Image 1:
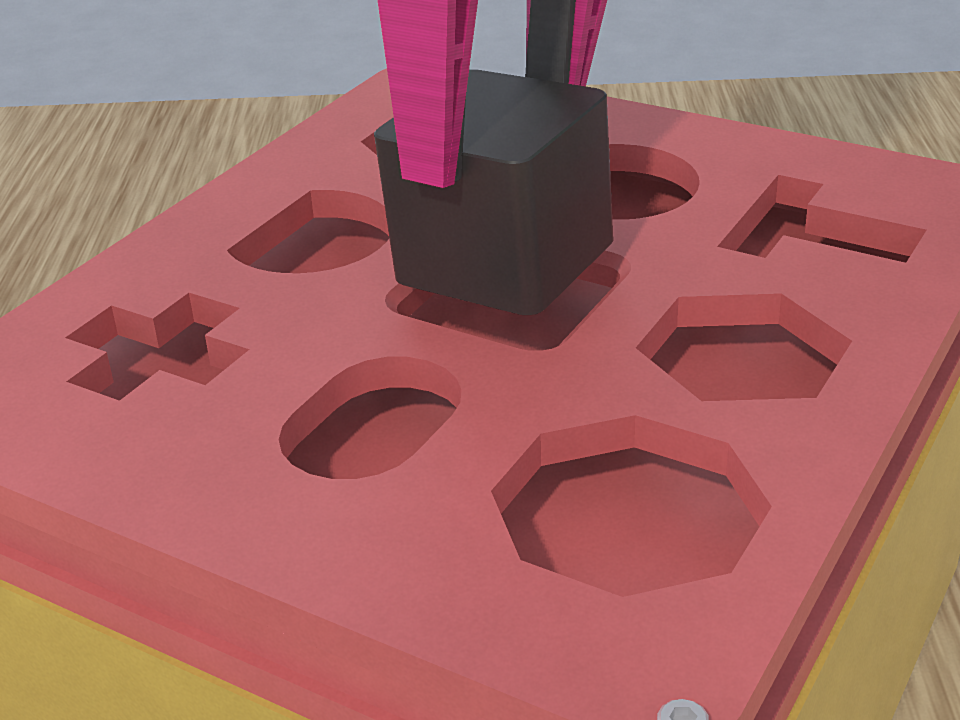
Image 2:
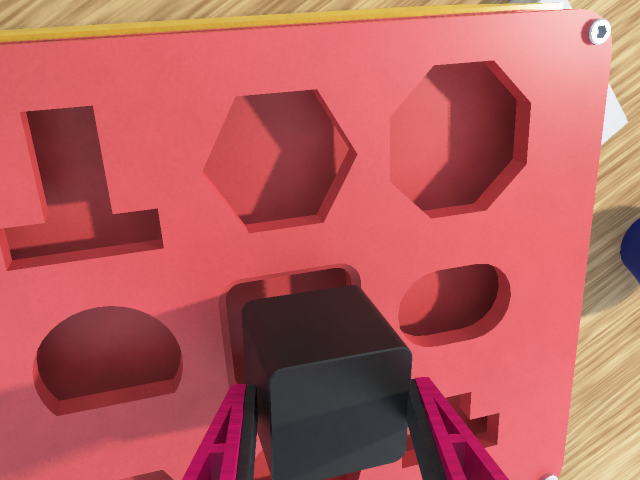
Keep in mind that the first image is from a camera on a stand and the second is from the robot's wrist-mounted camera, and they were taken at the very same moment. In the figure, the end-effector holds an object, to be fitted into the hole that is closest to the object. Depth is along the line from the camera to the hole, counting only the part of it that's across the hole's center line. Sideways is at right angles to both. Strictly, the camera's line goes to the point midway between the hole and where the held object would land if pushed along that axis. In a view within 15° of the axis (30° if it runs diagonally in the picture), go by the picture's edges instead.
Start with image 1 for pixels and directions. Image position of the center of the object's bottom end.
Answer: x=505, y=259
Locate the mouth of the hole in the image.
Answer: x=509, y=282
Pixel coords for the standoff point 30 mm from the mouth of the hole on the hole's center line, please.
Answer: x=504, y=133
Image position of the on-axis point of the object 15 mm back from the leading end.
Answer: x=498, y=186
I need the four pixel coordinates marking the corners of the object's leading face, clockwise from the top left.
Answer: x=388, y=282, x=479, y=207, x=619, y=237, x=535, y=320
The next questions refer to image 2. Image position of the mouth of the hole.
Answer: x=294, y=336
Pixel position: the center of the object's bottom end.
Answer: x=304, y=345
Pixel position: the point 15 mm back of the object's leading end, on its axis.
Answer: x=322, y=380
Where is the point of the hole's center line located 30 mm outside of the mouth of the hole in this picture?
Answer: x=328, y=403
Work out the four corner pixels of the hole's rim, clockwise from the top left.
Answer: x=224, y=289, x=353, y=268, x=356, y=377, x=238, y=402
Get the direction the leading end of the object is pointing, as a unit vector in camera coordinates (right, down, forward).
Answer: [-0.30, -0.38, 0.88]
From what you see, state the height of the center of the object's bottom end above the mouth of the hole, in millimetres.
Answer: 5.4
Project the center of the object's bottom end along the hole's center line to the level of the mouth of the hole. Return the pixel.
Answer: x=299, y=335
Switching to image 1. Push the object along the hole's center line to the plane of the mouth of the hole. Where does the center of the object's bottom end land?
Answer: x=506, y=285
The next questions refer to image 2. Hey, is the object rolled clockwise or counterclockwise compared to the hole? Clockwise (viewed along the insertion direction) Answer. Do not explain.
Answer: clockwise
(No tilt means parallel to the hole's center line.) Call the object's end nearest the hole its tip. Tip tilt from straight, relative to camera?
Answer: 3° toward the camera.
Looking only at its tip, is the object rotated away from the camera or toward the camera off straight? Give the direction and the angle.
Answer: Toward the camera, 3°
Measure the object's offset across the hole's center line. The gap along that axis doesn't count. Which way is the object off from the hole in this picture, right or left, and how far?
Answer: Right, 1.1 mm
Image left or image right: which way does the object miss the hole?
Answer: Image right
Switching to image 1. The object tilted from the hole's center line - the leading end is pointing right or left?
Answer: right
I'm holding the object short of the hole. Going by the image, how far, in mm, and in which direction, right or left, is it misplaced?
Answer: 0.6 mm, left
